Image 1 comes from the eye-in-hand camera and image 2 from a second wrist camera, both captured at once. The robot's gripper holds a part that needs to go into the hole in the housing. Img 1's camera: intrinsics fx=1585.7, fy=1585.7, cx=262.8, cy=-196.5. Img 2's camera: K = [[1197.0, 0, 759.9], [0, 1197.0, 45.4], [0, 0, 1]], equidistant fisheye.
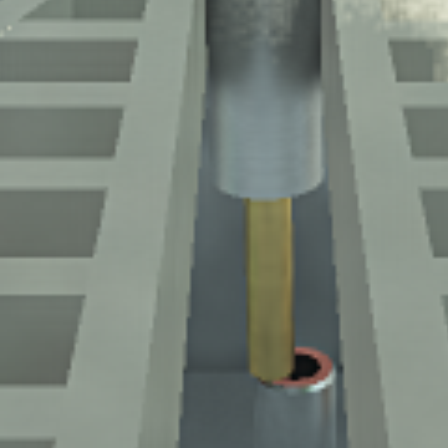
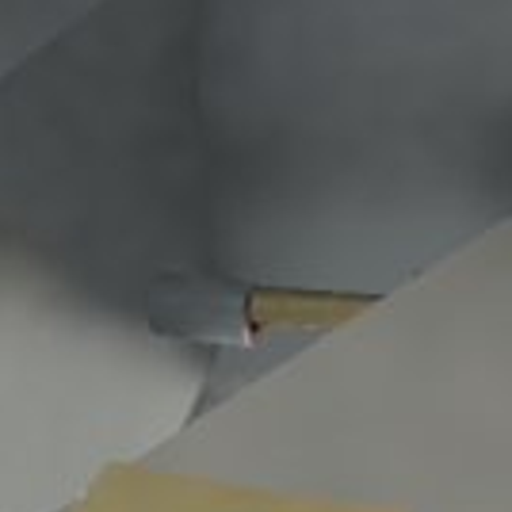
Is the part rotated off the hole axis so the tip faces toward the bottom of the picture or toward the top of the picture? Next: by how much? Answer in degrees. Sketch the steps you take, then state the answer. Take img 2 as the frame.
Tip at (251, 304)
10 mm back along its center line: (342, 311)
If it were straight, that would be at (342, 312)
The difference has a component of 1.7 px toward the top of the picture
At about 9.57 px/mm, that's 1.7 / 9.57 = 0.2 mm
Its tail end leans asin(0.2 / 10) = 1° that way, so its tip points toward the bottom of the picture
Answer: Down, 1°
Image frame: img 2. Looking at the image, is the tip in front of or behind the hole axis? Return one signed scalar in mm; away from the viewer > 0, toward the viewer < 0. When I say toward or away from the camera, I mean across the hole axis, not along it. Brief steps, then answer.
Img 2: tip at (251, 304), hole at (255, 314)
Img 1: tip at (271, 373), hole at (295, 366)
Let g be the gap along the axis, d the offset away from img 2's camera, and s the offset downward in img 2
s ≈ -1.0 mm
In img 2 it looks -0.5 mm out along the axis: 0.96 g + 0.29 d = -0.5
In img 1 it looks -2.0 mm across the axis (right is positive): 0.52 d + 0.85 s = -2.0
Solving: g = 0.1 mm, d = -2.2 mm
Answer: -2.2
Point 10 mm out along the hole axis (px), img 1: (295, 258)
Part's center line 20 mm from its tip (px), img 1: (266, 151)
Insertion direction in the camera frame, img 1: [0.00, 0.98, 0.19]
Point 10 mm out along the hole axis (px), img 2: (344, 322)
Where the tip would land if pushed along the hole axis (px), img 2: (250, 304)
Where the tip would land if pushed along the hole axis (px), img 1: (271, 374)
